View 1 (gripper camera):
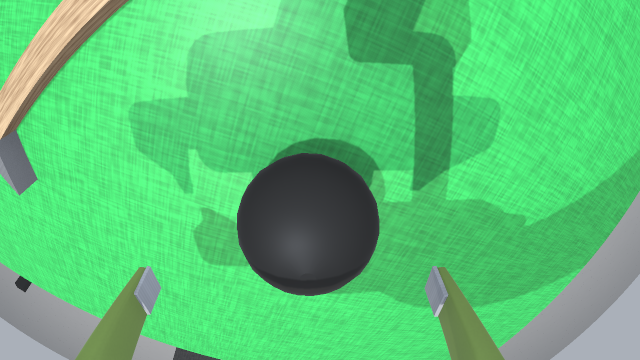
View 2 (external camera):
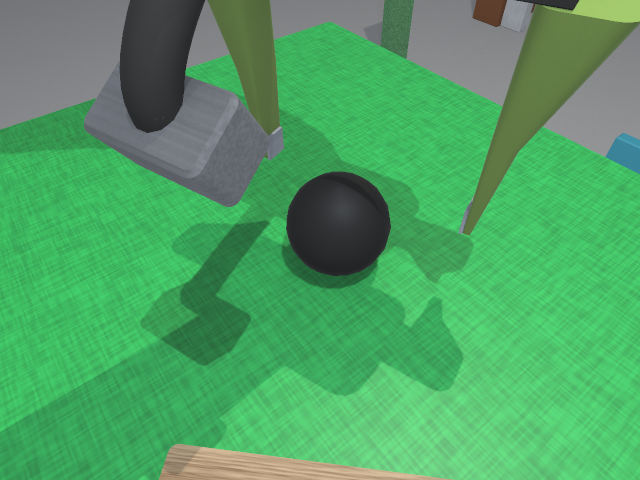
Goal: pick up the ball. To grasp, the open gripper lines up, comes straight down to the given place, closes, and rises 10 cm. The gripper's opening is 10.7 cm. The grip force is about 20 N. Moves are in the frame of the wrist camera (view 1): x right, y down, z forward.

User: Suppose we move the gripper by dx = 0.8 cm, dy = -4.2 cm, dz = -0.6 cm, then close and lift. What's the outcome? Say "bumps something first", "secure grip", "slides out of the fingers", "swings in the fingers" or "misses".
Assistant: slides out of the fingers

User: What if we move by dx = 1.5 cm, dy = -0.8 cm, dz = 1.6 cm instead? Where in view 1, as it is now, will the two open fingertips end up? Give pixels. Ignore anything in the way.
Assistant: (202, 250) and (447, 245)

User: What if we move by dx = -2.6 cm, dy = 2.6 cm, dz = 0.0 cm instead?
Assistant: (118, 323) and (359, 341)

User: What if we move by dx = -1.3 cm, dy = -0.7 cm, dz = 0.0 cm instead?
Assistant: (129, 257) and (396, 261)

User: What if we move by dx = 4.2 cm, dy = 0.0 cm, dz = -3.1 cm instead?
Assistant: (234, 323) and (561, 287)

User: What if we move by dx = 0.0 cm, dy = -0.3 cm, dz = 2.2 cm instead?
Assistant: (179, 256) and (411, 255)

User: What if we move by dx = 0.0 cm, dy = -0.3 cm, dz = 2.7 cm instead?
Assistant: (183, 254) and (408, 253)

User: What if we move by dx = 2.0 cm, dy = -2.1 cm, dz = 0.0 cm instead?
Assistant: (197, 229) and (477, 222)

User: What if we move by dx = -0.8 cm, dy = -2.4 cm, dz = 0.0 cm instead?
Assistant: (136, 218) and (412, 217)
